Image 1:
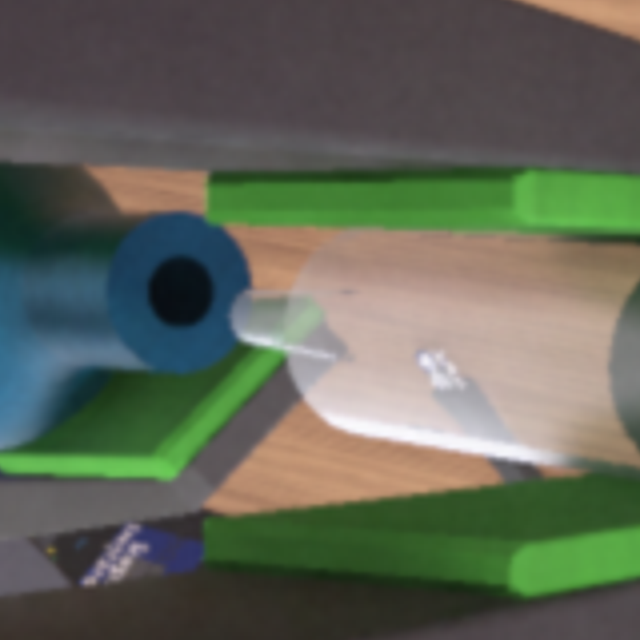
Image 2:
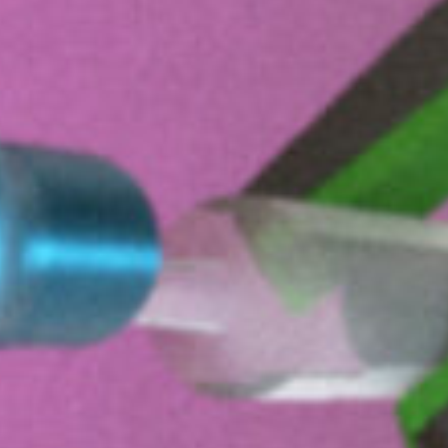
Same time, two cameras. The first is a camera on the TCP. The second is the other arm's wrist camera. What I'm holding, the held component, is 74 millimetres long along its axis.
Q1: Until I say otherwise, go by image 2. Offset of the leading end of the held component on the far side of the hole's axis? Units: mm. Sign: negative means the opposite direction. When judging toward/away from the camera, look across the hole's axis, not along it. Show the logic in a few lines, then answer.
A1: Image 2: tip at (122, 290), hole at (70, 249)
Image 1: tip at (254, 315), hole at (181, 291)
Let g be the gap along the axis, d the offset away from image 2's camera, and s the offset downward in image 2
s ≈ 1.9 mm
In image 2 it looks 2.7 mm out along the axis: 0.45 g - 0.9 d + 0.02 s = 2.7
In image 1 it looks 4.2 mm out along the axis: 0.46 g + 0.63 d + 0.63 s = 4.2
Solving: g = 6.3 mm, d = 0.2 mm
So: 0.2

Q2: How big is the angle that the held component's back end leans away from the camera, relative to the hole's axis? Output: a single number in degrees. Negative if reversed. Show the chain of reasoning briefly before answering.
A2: Tip at (122, 290)
30 mm back along its center line: (348, 303)
If it were straight, that would be at (334, 296)
The difference has a component of 14.5 px towards the camera
At about 15.73 px/mm, that's 14.5 / 15.73 = 0.9 mm
Its back end leans asin(0.9 / 30) = 2° that way, so its tip points away from the camera
So: -2

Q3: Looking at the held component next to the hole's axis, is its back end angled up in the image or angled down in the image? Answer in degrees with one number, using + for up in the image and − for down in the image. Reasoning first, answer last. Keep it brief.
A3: Tip at (122, 290)
30 mm back along its center line: (348, 303)
If it were straight, that would be at (334, 296)
The difference has a component of 6.5 px down in the image
At about 16.56 px/mm, that's 6.5 / 16.56 = 0.4 mm
Its back end leans asin(0.4 / 30) = 1° that way, so its tip points up in the image
So: -1

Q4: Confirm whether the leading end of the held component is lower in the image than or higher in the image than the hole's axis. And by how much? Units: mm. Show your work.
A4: Tip at (122, 290), hole at (70, 249)
Gap along the axis ≈ 6.3 mm
Pushed straight in, it lands at (66, 288)
Its miss has a component of 39.8 px down in the image
Scale that way ≈ 20.63 px/mm
Offset = 39.8 / 20.63 = 1.9 mm
So: Lower, 1.9 mm
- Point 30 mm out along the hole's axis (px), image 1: (465, 299)
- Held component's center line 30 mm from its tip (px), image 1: (555, 347)
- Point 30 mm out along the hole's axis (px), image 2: (299, 262)
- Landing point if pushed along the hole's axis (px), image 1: (202, 313)

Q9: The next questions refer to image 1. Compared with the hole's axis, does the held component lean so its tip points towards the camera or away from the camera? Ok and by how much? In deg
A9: Away, 1°
